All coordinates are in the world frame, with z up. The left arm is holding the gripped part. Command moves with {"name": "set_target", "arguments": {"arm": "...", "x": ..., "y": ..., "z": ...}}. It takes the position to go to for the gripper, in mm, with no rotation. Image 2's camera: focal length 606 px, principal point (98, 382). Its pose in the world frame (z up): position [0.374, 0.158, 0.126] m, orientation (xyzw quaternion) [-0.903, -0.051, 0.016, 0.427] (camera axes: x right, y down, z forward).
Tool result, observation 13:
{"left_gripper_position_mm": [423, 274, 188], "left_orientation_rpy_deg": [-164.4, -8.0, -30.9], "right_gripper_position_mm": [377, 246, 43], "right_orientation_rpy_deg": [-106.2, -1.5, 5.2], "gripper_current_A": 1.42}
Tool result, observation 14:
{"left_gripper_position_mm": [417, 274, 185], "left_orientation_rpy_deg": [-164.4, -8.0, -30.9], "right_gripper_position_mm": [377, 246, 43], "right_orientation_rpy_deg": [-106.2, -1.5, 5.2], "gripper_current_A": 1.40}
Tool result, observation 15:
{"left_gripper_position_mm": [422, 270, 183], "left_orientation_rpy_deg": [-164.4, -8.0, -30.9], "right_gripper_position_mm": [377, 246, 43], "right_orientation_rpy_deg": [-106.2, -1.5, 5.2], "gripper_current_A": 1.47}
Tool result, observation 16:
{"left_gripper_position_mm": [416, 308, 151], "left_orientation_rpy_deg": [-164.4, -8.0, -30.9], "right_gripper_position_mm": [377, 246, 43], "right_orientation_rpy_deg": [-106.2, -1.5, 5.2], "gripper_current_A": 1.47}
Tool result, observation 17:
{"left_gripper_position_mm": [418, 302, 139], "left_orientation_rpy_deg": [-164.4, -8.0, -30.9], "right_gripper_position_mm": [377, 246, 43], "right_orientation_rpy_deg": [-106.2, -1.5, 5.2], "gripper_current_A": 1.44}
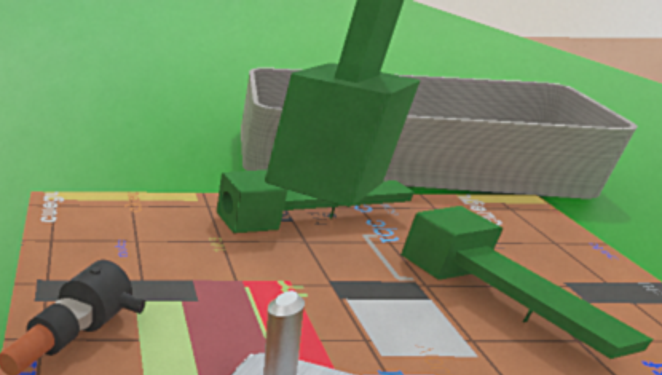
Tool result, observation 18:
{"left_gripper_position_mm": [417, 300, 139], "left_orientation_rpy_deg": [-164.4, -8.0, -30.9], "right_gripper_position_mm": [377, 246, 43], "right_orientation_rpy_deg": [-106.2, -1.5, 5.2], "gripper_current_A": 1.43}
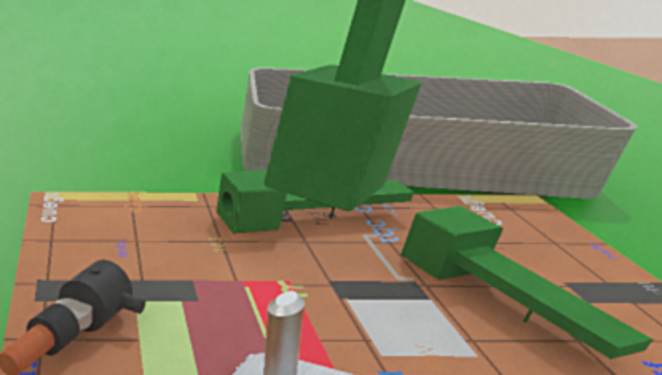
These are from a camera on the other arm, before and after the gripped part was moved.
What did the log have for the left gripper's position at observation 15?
[422, 270, 183]
